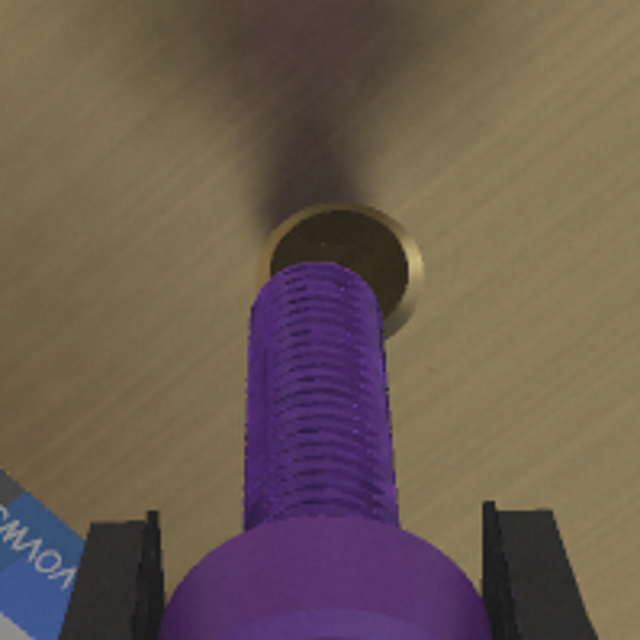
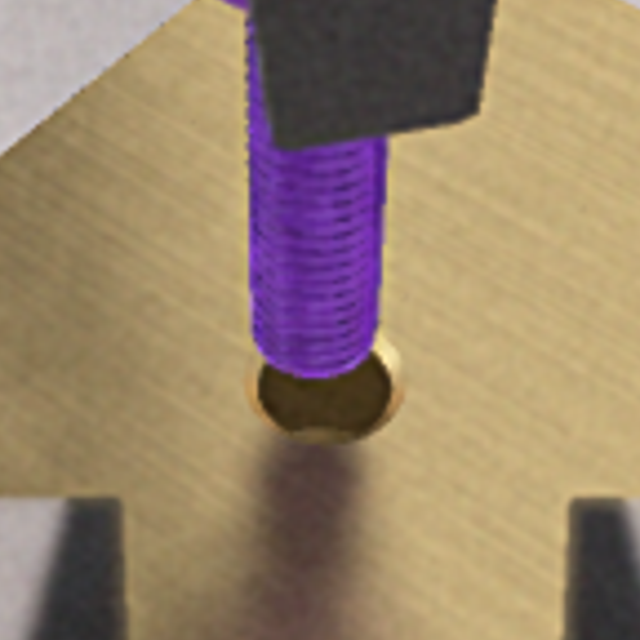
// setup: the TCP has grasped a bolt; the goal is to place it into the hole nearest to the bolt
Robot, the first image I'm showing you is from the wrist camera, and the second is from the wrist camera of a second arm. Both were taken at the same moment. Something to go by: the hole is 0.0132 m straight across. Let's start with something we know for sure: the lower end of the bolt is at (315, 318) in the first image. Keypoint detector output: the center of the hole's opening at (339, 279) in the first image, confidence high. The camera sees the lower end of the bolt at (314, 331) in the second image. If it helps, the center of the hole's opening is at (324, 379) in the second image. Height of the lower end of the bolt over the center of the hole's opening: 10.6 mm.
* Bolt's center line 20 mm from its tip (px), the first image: (318, 437)
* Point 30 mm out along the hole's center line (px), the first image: (348, 450)
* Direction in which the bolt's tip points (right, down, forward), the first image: [-0.01, -0.52, 0.85]
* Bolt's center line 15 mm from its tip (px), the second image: (316, 220)
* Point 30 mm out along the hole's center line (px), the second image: (331, 163)
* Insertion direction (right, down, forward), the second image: [-0.02, 0.63, 0.78]
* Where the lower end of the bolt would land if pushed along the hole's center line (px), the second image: (312, 401)
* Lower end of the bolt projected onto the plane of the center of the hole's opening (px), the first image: (314, 264)
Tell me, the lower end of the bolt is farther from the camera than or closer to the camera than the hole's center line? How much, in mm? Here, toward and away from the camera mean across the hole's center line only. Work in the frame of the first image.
1.7 mm closer
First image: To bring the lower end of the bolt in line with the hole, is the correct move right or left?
Right
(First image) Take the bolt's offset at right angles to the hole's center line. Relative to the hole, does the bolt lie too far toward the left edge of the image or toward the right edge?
It lies too far toward the left edge.
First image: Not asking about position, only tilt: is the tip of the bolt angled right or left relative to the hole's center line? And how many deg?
0 degrees
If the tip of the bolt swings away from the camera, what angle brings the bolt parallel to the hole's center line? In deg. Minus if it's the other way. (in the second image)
0
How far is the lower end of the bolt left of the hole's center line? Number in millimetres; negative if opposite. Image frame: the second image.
1.1
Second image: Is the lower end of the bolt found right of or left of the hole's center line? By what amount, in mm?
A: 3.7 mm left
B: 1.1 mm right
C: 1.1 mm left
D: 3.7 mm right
C
